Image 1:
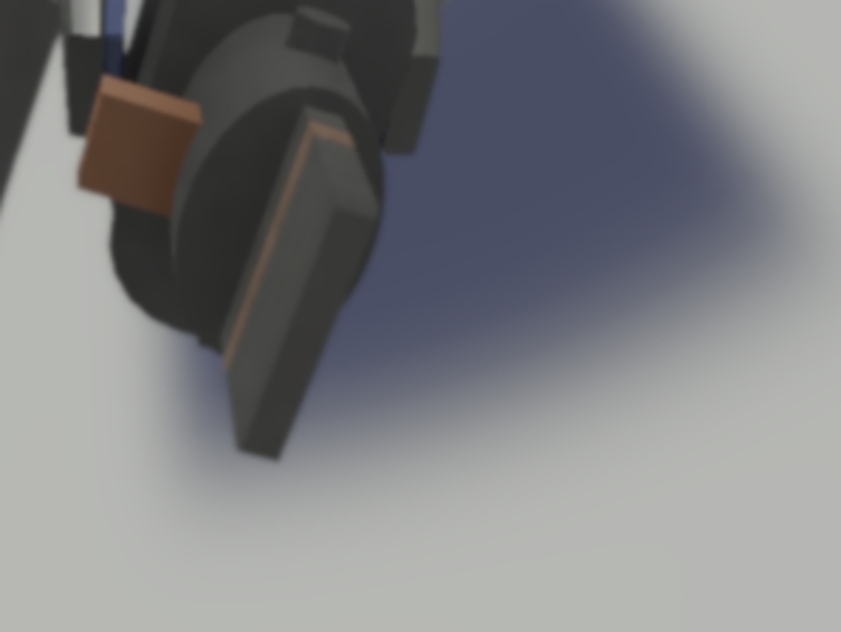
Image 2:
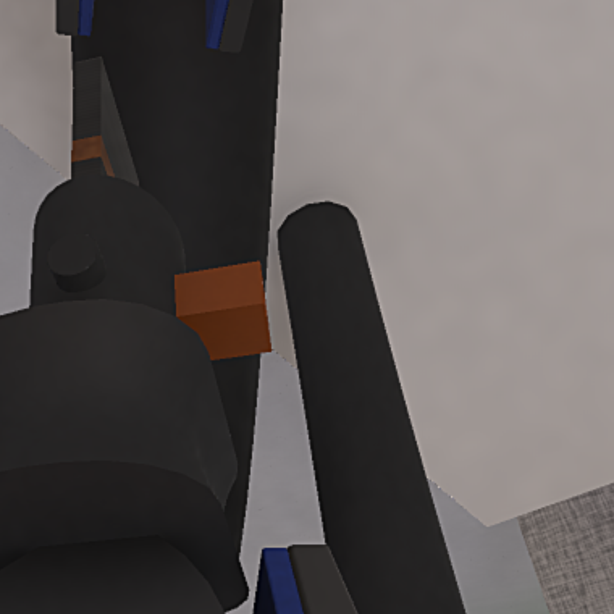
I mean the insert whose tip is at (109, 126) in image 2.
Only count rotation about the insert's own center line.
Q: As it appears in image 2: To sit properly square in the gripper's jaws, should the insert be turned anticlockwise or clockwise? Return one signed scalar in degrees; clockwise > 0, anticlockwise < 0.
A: +14
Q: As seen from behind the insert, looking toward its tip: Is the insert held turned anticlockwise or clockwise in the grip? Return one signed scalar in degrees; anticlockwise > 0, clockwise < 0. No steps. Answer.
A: +14
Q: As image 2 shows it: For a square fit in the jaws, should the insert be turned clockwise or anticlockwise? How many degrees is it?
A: clockwise, 14°
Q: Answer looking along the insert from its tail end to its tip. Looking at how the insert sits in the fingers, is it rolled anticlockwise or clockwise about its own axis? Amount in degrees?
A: anticlockwise, 14°
